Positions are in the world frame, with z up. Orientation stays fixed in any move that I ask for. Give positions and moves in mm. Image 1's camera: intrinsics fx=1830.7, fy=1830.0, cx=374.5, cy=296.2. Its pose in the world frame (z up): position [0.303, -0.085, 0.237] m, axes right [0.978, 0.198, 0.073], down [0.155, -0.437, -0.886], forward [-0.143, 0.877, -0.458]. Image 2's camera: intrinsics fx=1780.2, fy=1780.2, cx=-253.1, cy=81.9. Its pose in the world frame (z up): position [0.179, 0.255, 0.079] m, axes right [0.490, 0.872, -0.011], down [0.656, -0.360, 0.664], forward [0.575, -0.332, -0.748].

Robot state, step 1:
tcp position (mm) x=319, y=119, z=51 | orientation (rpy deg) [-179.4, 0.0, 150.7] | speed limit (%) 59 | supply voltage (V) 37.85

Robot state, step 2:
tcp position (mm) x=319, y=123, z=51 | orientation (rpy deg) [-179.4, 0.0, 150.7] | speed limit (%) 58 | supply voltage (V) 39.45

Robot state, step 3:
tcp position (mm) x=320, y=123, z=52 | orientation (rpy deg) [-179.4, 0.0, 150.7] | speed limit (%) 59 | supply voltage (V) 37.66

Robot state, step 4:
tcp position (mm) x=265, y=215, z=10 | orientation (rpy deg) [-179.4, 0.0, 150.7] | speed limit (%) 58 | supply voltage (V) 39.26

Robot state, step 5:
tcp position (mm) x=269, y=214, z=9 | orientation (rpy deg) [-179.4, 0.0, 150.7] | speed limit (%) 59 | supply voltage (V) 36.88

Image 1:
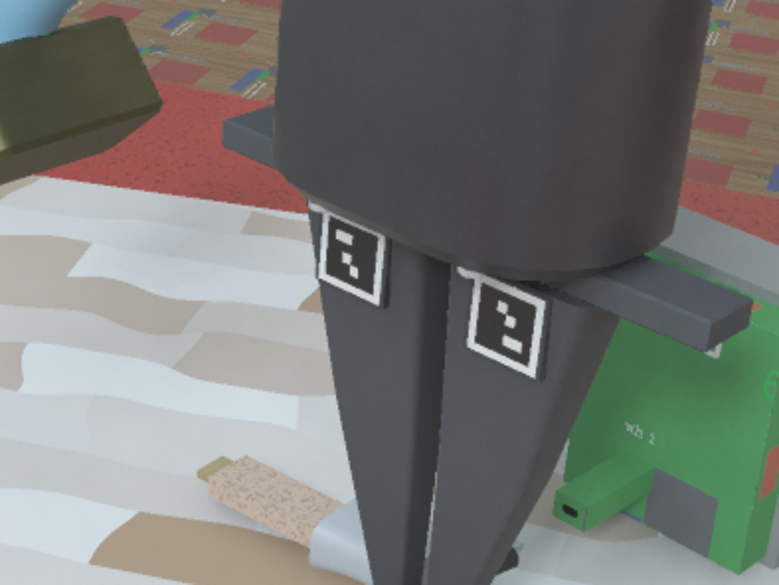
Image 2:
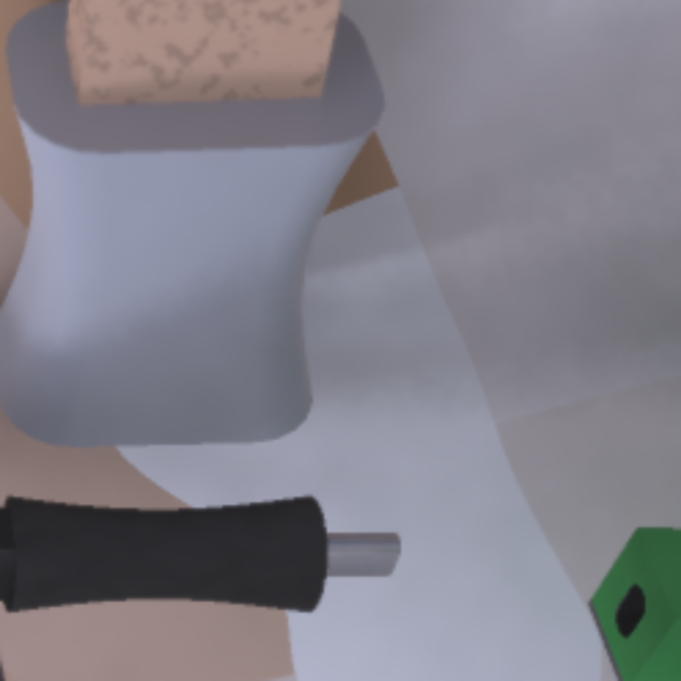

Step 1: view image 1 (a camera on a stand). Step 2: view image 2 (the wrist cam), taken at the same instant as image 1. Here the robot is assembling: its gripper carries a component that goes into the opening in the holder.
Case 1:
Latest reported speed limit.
59%
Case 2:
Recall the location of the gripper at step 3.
x=320, y=123, z=52
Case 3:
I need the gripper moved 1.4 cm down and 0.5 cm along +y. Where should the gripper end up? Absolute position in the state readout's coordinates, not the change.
x=269, y=219, z=-5
